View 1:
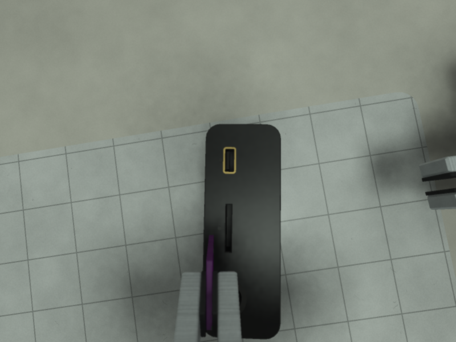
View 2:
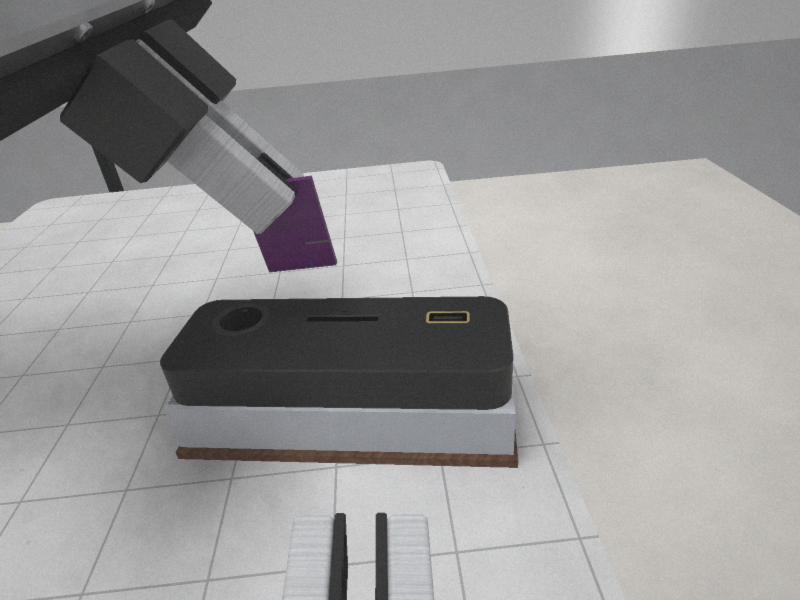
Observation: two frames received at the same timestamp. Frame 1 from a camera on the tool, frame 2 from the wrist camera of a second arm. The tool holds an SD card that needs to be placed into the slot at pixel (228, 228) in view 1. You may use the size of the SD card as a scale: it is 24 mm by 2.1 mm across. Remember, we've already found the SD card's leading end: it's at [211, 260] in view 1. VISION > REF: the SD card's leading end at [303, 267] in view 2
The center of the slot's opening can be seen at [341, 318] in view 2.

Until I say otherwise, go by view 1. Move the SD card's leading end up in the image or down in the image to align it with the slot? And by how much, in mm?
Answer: 13 mm up
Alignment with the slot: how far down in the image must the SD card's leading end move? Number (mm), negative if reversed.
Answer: -13
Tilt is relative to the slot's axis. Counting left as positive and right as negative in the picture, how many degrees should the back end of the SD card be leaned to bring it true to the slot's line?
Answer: 5°
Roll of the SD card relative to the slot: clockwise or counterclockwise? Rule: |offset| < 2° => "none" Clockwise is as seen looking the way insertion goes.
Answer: none
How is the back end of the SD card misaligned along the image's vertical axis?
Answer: Tilted down
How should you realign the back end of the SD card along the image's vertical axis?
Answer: Tilt it up
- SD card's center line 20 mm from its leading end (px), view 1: [210, 279]
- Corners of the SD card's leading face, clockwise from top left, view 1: [209, 235], [213, 234], [213, 286], [208, 286]
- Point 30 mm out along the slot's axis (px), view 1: [225, 239]
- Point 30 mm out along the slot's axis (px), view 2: [328, 239]
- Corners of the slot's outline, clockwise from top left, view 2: [307, 316], [378, 315], [377, 320], [305, 320]
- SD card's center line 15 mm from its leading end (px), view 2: [290, 229]
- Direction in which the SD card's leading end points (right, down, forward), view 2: [0.18, 0.79, 0.59]
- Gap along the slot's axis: 16 mm
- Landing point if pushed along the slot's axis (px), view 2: [311, 306]
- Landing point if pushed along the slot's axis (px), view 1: [214, 252]
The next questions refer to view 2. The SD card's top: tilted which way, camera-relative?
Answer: Toward the camera.
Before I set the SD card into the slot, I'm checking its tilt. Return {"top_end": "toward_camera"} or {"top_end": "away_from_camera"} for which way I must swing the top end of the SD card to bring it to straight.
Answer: {"top_end": "away_from_camera"}
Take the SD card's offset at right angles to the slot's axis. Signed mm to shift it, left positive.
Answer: -10 mm
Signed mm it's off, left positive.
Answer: 10 mm
